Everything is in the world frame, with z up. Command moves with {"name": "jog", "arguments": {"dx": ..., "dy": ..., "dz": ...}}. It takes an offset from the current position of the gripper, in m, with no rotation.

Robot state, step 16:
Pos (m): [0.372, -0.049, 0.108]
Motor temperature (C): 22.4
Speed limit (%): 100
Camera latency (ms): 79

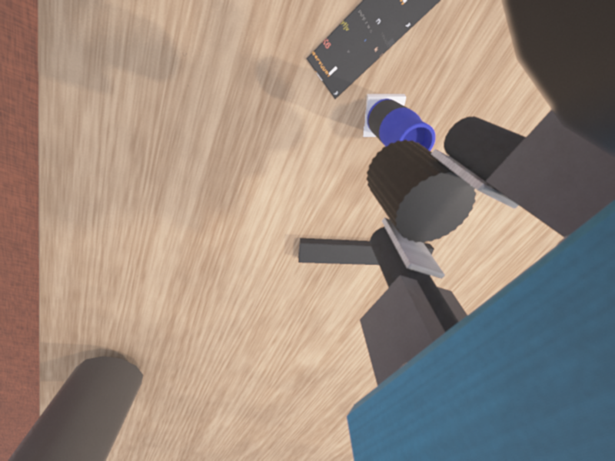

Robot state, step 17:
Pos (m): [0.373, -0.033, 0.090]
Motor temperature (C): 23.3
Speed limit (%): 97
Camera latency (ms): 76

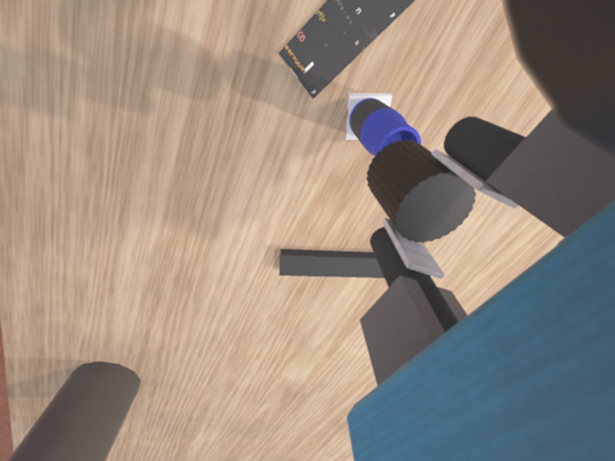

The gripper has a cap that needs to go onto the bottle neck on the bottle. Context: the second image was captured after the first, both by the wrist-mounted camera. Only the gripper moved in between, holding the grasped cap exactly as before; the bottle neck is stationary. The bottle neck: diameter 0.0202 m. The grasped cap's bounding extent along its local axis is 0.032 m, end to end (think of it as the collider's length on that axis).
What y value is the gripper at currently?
-0.033 m
